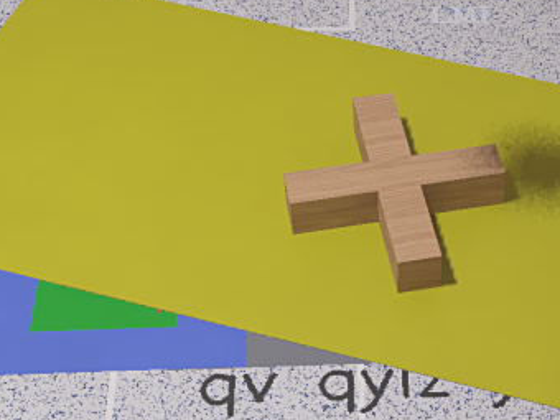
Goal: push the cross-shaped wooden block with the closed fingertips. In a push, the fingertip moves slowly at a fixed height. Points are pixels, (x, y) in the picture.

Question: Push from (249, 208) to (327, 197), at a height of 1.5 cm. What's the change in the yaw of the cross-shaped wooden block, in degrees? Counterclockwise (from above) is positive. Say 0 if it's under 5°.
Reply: 0
